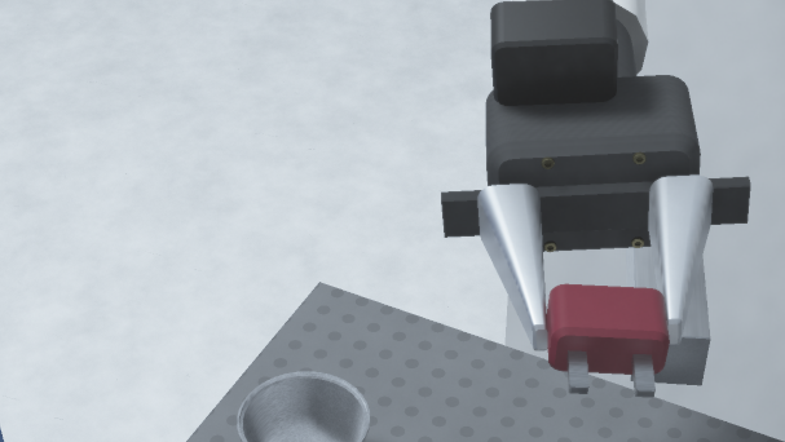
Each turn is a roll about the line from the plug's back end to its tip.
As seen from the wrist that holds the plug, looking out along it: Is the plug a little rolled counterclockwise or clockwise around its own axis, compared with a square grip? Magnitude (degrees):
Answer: Counterclockwise, 7°

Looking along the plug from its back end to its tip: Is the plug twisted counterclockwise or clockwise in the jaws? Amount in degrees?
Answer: Counterclockwise, 7°

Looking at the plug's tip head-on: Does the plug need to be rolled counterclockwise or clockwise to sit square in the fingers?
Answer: Counterclockwise
